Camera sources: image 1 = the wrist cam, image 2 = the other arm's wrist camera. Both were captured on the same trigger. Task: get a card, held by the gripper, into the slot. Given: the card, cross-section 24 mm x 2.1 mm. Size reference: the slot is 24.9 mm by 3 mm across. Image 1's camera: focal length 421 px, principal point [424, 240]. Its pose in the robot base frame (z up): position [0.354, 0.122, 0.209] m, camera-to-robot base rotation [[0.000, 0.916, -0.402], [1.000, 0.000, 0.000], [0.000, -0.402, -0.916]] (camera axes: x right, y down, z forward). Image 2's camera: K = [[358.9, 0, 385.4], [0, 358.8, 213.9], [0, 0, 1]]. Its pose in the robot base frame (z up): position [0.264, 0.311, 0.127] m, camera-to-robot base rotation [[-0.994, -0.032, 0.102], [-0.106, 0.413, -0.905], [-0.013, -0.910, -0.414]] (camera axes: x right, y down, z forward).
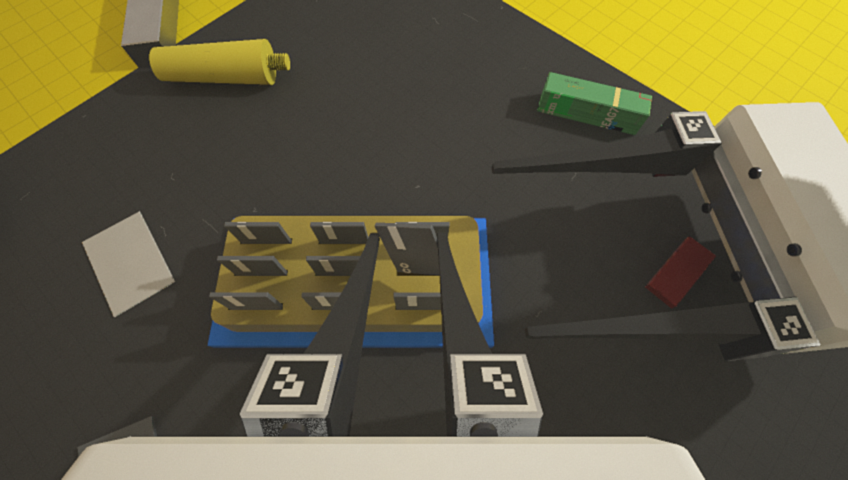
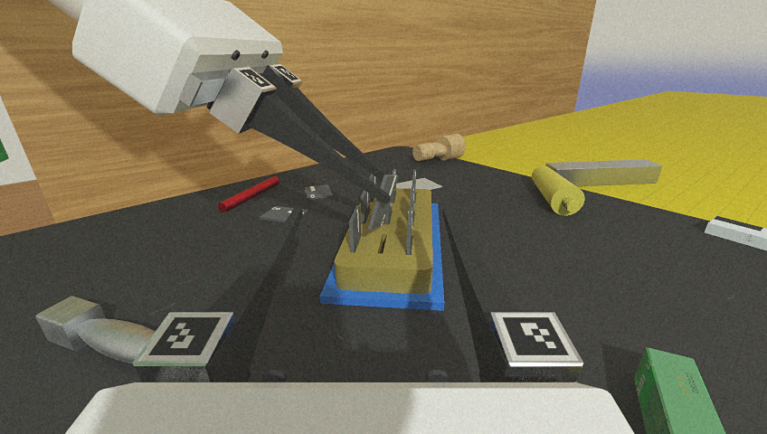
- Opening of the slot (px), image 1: [422, 272]
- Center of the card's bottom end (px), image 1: [422, 272]
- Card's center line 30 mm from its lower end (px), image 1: [403, 228]
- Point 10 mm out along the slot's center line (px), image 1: [422, 265]
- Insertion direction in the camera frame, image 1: [0.00, 0.40, 0.92]
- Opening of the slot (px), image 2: [382, 243]
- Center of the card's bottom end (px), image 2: [376, 226]
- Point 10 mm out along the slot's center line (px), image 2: [382, 228]
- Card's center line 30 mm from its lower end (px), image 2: [391, 178]
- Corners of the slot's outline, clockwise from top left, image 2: [382, 233], [387, 233], [382, 253], [377, 253]
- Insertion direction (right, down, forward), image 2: [0.01, 0.91, 0.41]
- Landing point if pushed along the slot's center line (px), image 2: [376, 242]
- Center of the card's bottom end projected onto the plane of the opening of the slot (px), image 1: [422, 280]
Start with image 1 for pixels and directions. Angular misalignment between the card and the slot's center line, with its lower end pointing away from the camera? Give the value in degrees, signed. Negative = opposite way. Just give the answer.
-17
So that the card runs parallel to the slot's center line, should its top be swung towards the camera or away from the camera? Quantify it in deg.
Towards, 17 degrees
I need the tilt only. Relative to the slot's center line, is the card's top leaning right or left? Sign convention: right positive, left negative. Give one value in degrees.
-14
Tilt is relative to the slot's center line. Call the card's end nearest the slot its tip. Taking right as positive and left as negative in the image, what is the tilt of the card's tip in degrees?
14°
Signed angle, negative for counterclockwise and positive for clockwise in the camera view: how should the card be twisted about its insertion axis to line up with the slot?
-14°
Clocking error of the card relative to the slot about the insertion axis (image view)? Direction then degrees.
CW 14 deg
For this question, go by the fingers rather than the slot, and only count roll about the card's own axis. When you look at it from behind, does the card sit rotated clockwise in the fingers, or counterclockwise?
clockwise
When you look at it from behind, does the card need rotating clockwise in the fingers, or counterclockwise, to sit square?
counterclockwise
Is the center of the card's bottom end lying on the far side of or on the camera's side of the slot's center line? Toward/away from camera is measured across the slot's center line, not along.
Camera's side
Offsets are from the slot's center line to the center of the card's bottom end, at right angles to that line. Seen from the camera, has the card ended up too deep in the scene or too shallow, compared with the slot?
Too shallow
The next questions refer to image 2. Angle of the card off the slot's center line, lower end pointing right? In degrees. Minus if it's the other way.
-18
